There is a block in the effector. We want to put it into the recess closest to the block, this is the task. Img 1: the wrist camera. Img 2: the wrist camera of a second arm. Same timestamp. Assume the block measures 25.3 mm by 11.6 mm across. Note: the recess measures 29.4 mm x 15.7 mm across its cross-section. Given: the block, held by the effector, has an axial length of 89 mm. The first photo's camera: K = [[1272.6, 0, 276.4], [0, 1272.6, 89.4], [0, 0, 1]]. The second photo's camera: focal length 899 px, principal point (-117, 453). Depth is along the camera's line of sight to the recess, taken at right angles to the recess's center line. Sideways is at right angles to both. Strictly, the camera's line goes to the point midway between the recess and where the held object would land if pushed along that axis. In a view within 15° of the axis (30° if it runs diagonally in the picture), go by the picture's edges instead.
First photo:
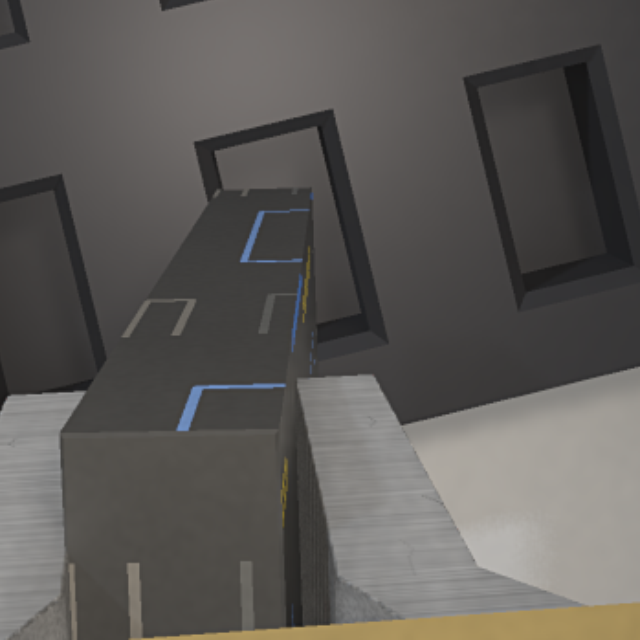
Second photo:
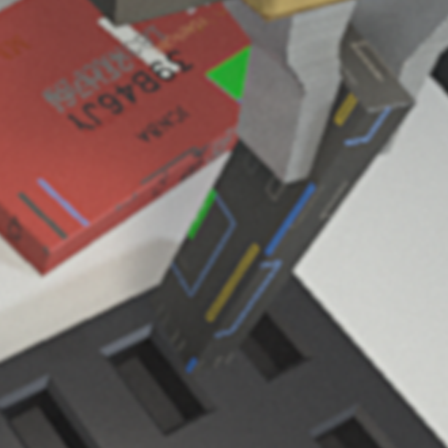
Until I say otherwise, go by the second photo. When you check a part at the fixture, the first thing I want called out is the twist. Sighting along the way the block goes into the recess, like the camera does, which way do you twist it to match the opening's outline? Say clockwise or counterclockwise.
counterclockwise
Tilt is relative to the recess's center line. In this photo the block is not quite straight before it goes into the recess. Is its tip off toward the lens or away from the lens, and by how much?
Toward the lens, 5°
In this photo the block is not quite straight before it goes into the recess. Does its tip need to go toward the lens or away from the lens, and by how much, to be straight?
Away from the lens, 5°
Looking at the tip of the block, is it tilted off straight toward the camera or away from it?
Toward
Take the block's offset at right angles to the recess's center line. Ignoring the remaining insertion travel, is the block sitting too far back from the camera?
Yes.
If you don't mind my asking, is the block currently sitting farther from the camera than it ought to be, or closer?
farther
